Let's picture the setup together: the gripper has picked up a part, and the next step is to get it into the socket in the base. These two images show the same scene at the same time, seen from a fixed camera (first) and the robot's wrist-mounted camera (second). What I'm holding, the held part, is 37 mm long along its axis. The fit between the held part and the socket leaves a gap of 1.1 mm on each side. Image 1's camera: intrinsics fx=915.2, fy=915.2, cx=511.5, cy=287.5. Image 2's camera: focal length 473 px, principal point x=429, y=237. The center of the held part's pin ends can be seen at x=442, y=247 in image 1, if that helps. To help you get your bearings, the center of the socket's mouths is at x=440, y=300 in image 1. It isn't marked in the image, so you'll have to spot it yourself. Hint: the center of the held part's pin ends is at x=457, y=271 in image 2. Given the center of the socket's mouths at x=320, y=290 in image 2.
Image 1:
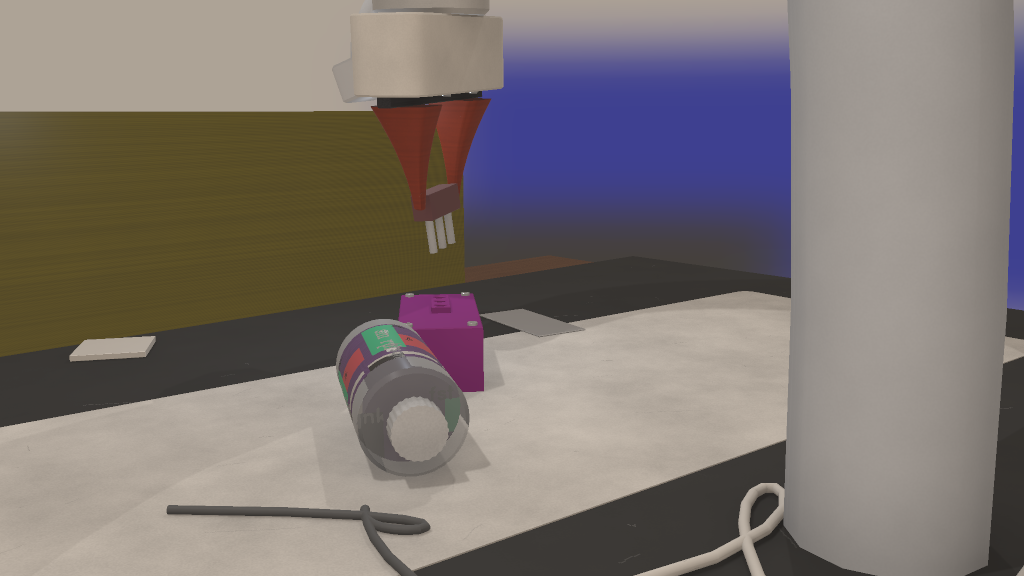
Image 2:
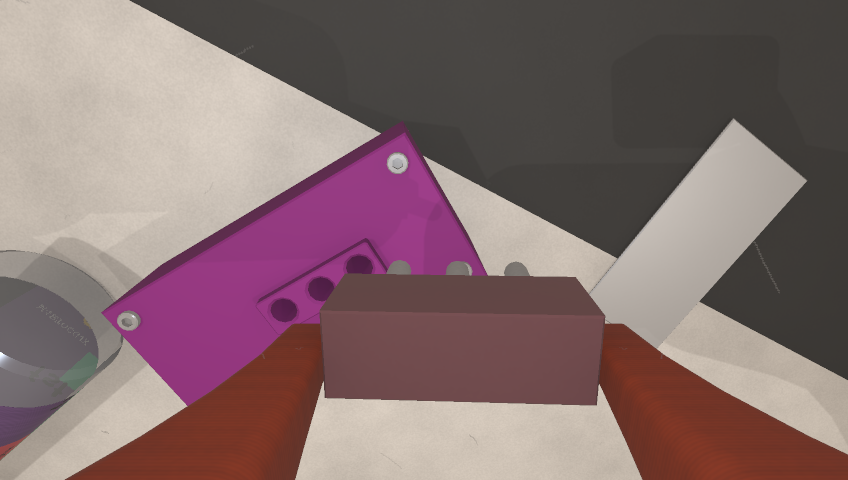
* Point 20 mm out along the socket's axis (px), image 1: x=439, y=267
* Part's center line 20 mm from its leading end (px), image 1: x=438, y=216
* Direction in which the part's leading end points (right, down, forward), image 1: [0.12, 0.96, 0.26]
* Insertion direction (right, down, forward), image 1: [0.01, 0.98, 0.18]
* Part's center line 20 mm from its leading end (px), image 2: x=458, y=309
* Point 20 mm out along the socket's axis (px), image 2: x=308, y=327
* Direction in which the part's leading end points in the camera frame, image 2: [0.05, -0.24, 0.97]
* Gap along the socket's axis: 26.6 mm
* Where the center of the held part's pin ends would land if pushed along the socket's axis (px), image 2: x=444, y=232
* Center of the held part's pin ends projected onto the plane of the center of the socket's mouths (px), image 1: x=443, y=289
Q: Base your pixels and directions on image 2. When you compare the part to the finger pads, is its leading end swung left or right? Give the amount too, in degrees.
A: 3° right
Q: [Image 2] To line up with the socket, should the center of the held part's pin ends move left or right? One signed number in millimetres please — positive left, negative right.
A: 31.4
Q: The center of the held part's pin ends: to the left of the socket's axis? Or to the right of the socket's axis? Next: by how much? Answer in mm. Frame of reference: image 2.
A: 31.4 mm right
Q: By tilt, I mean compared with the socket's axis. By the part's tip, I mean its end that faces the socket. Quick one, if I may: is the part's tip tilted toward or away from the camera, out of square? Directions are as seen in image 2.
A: Away
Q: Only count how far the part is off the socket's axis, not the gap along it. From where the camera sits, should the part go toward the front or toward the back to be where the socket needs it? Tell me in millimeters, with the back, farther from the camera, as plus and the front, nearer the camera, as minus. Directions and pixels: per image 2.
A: +18.6 mm
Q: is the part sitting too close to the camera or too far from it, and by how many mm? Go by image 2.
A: too close to the camera, 18.6 mm
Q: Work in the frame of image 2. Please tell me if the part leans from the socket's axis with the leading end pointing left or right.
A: Right
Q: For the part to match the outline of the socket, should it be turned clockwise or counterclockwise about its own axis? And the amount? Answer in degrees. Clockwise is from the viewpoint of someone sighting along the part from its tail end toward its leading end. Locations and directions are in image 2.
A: 30° counterclockwise
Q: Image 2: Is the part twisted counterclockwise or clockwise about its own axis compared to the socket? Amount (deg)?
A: 30° clockwise
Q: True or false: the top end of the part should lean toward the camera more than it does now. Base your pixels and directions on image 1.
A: False
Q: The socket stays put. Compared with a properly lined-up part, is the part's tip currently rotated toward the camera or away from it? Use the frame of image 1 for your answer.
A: The tip is rotated 4° away from the camera.
